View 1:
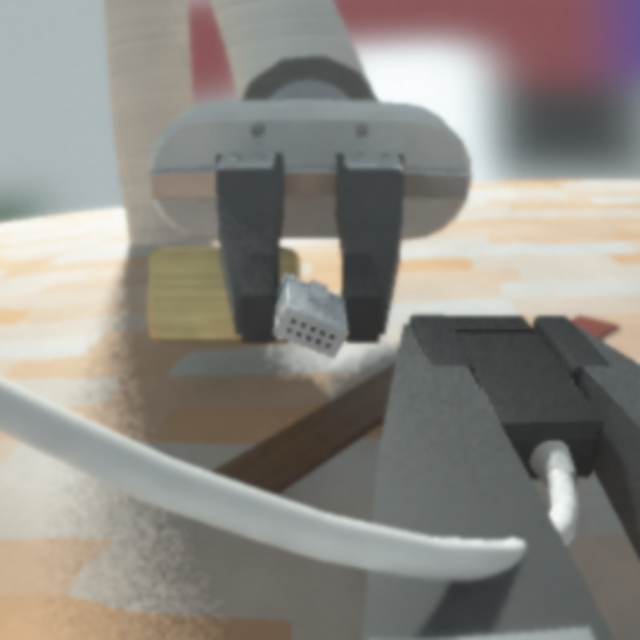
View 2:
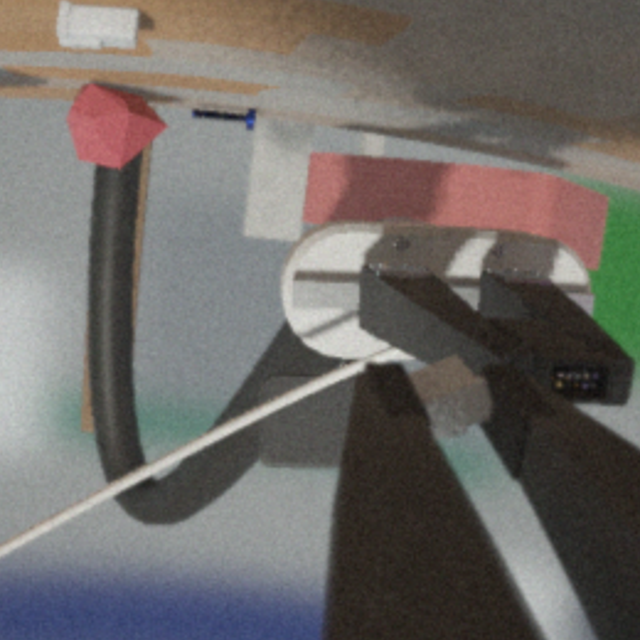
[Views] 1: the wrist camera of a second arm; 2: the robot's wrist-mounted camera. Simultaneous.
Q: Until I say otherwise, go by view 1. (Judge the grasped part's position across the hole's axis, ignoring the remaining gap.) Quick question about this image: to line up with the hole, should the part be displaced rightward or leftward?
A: It should be displaced rightward.

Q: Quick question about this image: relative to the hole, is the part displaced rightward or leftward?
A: It's displaced leftward.

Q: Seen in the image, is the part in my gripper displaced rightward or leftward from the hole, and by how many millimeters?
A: Leftward, 30.9 mm

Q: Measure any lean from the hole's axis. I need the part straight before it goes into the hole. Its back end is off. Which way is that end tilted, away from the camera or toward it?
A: Toward the camera.
